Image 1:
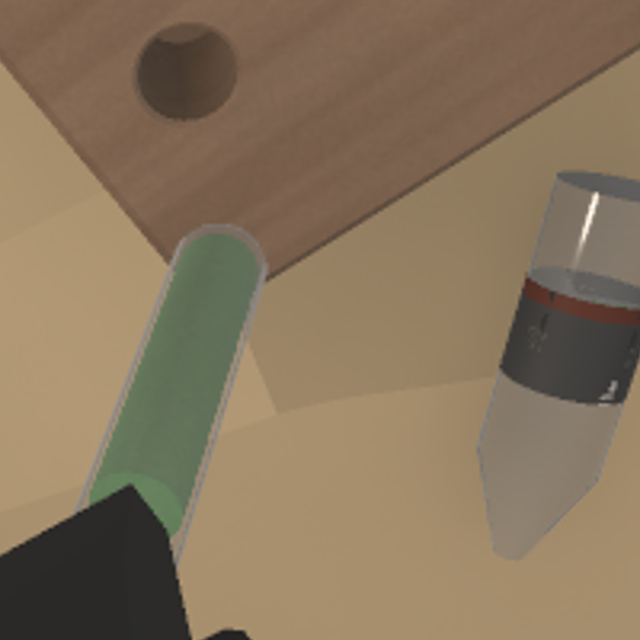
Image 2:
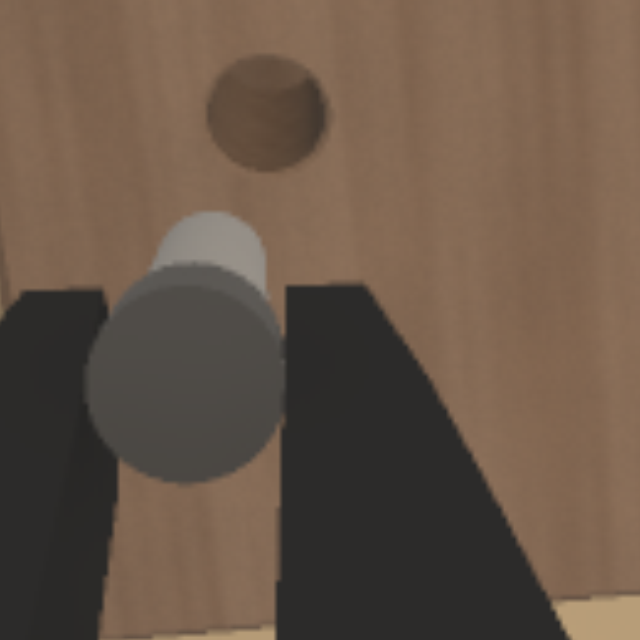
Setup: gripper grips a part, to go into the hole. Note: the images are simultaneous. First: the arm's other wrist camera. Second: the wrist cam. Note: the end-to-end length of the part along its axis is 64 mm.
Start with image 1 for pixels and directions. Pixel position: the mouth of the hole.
(187, 75)
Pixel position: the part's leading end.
(222, 258)
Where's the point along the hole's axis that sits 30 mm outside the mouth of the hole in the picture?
(199, 183)
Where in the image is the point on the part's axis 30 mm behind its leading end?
(150, 464)
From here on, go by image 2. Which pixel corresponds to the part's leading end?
(211, 264)
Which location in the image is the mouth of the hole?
(266, 117)
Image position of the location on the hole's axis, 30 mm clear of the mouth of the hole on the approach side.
(259, 223)
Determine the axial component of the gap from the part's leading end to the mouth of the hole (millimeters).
40 mm
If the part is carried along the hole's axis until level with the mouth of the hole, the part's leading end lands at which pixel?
(228, 116)
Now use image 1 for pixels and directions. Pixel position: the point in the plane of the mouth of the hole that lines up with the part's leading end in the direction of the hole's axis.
(201, 101)
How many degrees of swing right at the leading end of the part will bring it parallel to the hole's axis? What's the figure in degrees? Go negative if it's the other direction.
-15
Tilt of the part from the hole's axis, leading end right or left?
Right
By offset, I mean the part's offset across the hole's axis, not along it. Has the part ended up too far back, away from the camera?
Yes
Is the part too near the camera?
No
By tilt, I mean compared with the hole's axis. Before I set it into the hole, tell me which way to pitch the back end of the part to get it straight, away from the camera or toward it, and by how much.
Toward the camera by 5°
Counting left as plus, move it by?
1 mm
